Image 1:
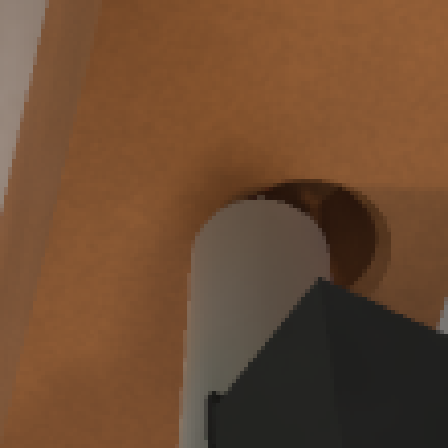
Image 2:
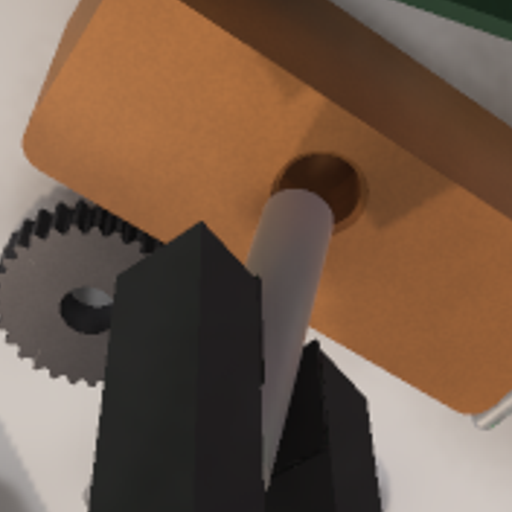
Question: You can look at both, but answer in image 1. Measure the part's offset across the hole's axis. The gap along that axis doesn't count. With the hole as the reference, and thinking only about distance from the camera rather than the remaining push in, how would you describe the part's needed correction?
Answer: Further from the camera

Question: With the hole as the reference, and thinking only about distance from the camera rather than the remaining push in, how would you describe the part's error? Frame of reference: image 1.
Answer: Closer to the camera than the target

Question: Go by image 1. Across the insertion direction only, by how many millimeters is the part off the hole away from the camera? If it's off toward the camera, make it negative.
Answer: -2.4 mm

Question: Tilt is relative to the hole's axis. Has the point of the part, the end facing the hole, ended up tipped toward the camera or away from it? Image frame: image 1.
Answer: Away from it

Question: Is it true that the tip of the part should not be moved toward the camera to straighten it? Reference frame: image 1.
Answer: No

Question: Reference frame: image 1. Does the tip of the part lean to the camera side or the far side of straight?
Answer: It leans to the far side, by 9°.

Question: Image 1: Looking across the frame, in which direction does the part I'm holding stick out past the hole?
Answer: To the left.

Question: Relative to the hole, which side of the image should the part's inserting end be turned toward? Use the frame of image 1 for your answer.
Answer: Left

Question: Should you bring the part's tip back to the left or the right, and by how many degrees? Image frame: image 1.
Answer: The left, 5°

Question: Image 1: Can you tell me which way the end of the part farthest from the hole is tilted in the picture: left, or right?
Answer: Left
